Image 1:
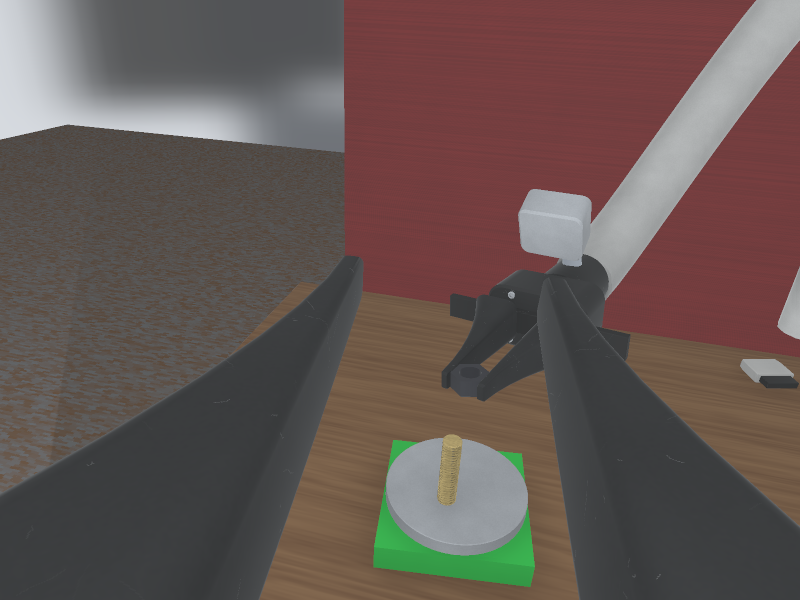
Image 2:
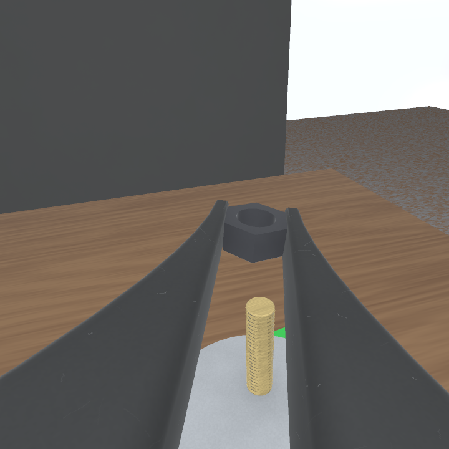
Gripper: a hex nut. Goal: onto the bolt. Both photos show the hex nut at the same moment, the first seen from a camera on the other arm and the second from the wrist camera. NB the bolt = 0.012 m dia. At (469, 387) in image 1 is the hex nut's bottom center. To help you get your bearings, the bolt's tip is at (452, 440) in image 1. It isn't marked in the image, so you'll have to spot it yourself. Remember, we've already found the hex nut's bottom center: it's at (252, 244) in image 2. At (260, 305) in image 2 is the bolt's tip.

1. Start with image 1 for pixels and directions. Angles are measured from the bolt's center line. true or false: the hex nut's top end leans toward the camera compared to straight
false
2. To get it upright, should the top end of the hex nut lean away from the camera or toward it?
toward
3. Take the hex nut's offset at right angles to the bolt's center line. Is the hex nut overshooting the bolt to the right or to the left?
right
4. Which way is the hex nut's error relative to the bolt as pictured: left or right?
Right
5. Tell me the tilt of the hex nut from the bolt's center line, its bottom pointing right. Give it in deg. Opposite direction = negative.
5
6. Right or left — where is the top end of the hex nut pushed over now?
It is pushed over to the left.
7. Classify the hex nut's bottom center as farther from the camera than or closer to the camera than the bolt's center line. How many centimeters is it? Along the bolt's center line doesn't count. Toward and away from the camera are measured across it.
0.71 cm farther
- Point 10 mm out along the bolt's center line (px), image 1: (454, 427)
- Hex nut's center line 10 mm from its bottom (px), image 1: (470, 372)
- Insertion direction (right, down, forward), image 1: [-0.04, 0.89, 0.46]
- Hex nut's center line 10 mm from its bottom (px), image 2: (256, 217)
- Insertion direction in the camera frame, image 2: [0.04, 0.88, 0.47]
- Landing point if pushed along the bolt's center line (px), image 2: (252, 321)
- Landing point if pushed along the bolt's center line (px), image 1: (464, 434)
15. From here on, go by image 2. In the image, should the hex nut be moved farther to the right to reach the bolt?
Yes
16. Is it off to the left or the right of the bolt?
left
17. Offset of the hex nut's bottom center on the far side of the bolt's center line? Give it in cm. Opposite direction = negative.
-0.91
